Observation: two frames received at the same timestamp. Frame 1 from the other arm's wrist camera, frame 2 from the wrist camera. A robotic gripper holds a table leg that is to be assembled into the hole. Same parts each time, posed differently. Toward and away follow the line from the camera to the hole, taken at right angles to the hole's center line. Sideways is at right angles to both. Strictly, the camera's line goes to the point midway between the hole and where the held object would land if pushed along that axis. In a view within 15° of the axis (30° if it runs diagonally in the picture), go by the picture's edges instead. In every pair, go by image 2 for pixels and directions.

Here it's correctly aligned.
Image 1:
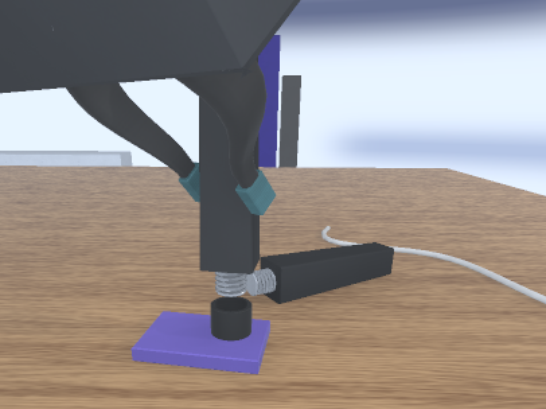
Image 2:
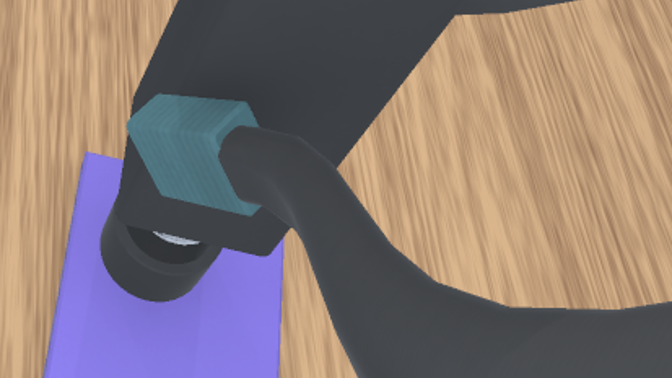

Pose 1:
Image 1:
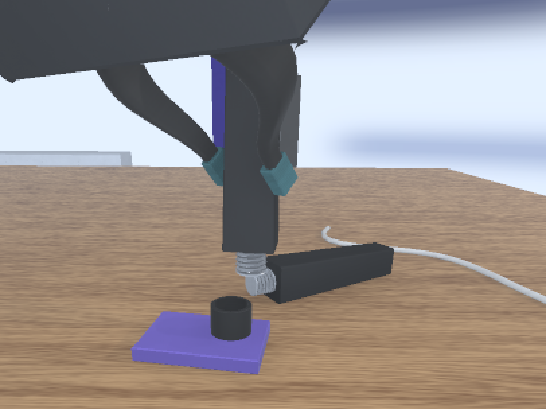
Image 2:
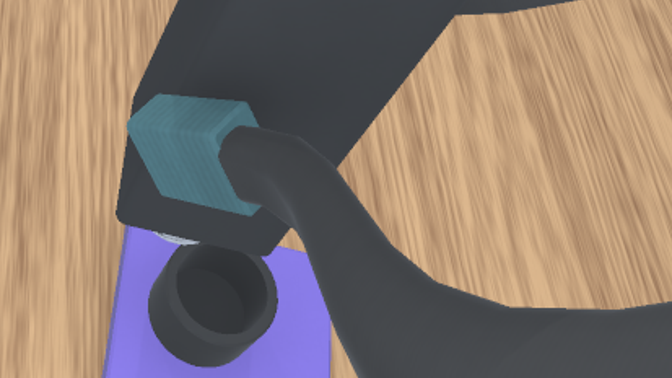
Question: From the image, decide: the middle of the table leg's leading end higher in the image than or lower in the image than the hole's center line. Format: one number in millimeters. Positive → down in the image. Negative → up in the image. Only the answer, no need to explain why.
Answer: -10.4
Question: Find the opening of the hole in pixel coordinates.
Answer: (221, 287)

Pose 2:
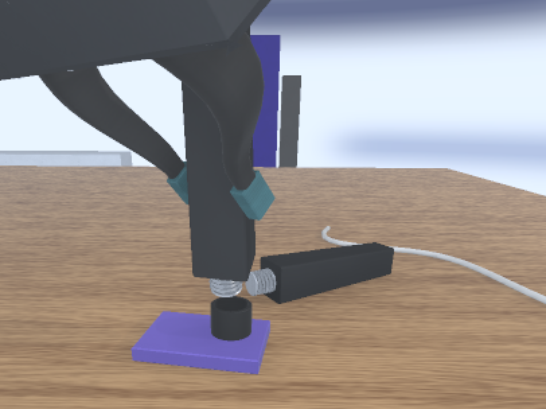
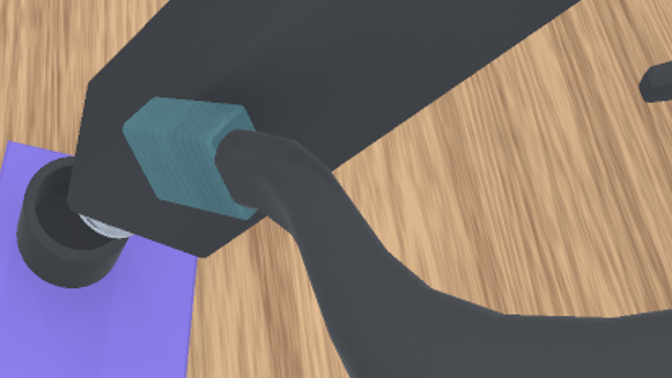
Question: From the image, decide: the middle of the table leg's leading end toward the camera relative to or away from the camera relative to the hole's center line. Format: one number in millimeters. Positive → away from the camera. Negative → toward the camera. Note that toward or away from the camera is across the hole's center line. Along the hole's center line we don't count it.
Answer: -0.6
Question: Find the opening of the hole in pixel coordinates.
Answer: (80, 206)

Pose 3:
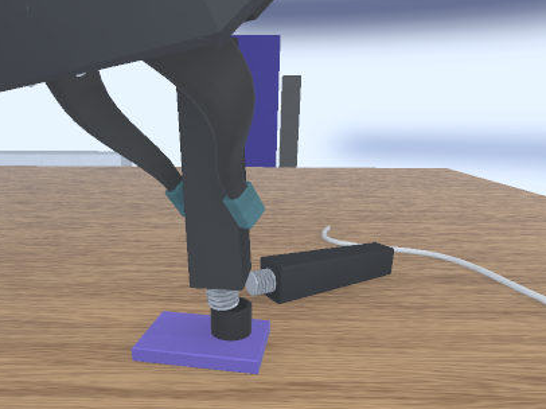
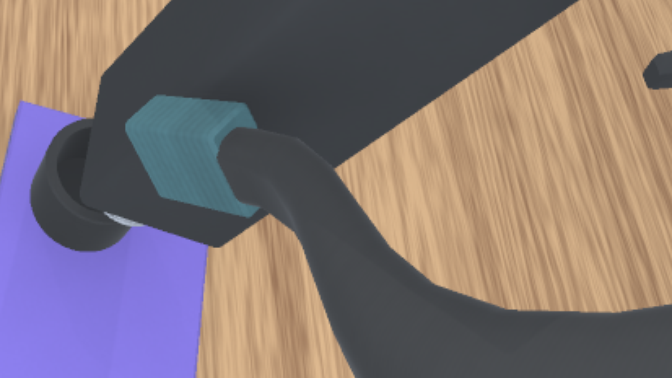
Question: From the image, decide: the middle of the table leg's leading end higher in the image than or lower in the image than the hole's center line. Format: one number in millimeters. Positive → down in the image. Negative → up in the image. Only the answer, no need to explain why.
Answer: +3.9
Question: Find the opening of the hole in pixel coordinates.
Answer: (102, 168)

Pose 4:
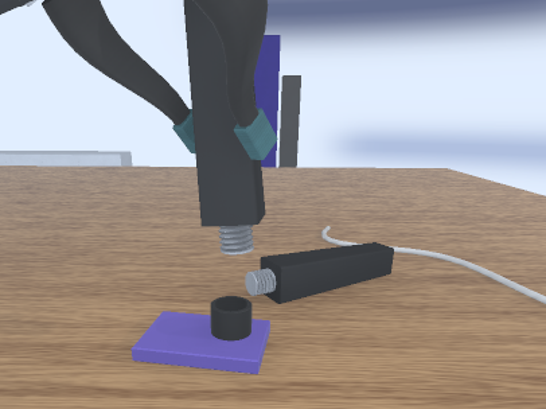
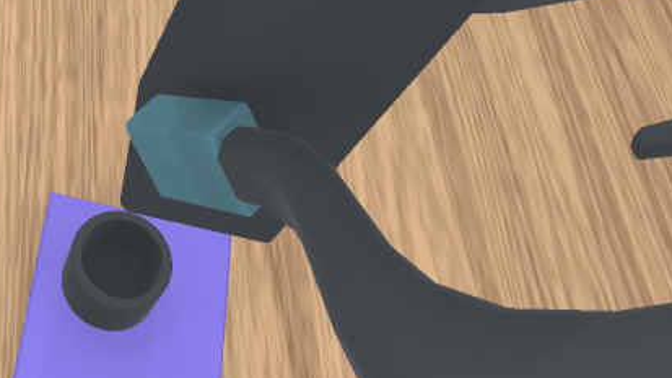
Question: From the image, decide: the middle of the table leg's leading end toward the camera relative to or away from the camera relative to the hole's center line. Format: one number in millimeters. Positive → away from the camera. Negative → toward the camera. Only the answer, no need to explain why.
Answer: +5.8
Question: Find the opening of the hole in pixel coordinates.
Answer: (122, 258)
